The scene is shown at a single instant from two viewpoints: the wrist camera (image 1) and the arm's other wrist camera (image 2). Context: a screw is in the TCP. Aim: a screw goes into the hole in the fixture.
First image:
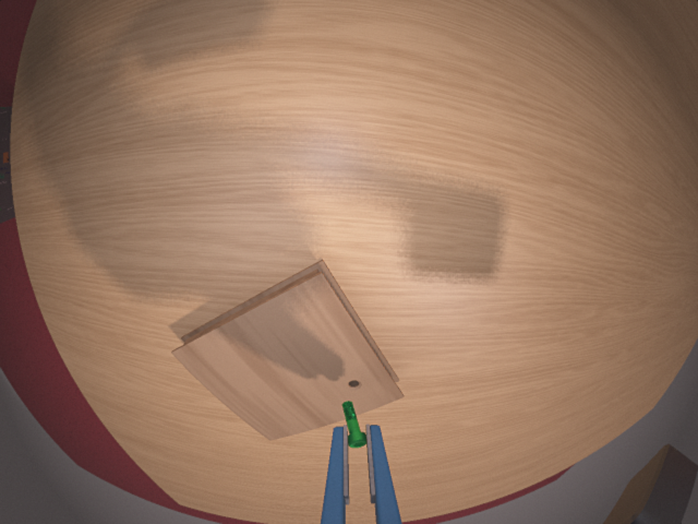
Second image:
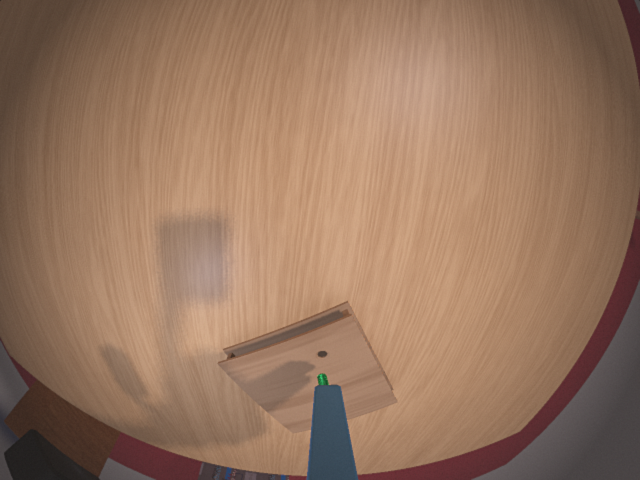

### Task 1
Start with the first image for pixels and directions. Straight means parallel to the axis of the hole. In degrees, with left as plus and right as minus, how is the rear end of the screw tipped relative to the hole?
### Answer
-8°
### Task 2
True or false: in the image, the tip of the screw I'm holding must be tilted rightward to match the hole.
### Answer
True
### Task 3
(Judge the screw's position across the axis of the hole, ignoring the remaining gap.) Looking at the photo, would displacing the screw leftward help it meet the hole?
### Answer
No
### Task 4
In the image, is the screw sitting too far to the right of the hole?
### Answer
No
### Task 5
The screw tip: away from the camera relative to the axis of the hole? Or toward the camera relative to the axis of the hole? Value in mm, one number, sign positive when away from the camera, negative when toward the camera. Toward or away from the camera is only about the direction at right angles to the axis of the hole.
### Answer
-0.9
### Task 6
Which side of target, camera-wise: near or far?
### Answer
Near.
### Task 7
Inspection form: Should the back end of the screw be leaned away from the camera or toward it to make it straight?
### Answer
The back end should be leaned 5° toward the camera.
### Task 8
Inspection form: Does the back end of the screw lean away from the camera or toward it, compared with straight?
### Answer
The back end leans 5° away from the camera.
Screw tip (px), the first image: (347, 403)
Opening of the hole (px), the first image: (353, 385)
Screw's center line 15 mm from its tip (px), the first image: (354, 431)
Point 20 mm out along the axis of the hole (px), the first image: (357, 418)
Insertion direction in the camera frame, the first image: [-0.07, -0.38, 0.92]
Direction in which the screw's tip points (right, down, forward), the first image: [-0.21, -0.44, 0.87]
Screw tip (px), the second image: (321, 376)
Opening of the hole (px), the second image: (322, 355)
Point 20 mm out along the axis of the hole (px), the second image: (324, 384)
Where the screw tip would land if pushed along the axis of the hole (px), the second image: (320, 360)
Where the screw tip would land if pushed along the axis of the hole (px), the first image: (345, 384)
